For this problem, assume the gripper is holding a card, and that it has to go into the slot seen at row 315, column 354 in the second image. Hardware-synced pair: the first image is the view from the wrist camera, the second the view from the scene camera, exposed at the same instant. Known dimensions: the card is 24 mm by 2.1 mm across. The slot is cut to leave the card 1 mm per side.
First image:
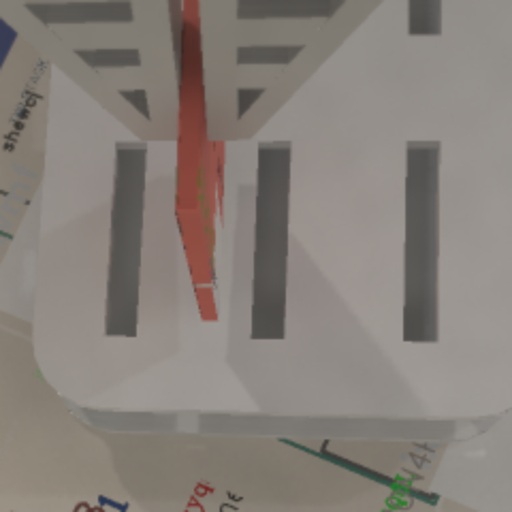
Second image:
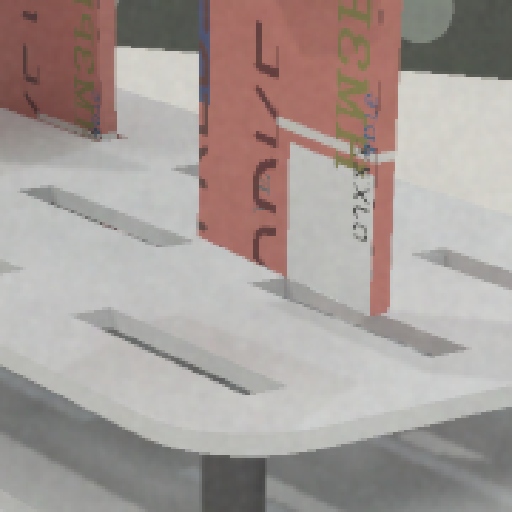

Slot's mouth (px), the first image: [271, 238]
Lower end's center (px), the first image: [213, 223]
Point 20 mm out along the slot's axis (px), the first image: [277, 156]
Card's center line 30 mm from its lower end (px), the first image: [193, 90]
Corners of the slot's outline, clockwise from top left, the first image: [258, 141], [291, 141], [284, 339], [250, 338]
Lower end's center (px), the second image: [290, 274]
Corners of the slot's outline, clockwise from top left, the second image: [247, 283], [285, 276], [470, 349], [431, 357]
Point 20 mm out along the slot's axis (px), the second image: [360, 79]
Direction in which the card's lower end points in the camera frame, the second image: [-0.03, 0.89, 0.46]
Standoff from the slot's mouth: 4.7 mm
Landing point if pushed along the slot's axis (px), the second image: [289, 328]
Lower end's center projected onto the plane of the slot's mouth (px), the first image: [215, 240]
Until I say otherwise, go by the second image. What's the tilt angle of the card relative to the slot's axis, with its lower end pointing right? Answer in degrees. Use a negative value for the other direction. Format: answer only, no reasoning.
0
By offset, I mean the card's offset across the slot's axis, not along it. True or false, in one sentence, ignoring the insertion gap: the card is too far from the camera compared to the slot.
False, it is not too far from the camera.
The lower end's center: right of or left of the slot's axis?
Left
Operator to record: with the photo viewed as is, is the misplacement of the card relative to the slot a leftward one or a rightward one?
Leftward
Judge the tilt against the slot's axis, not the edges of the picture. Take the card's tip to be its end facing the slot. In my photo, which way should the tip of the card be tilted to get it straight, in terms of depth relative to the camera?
Toward the camera
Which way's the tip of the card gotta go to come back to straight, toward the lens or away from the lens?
Toward
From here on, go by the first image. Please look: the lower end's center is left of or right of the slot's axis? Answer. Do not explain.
Left
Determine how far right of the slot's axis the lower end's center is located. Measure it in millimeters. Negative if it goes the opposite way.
-7.0
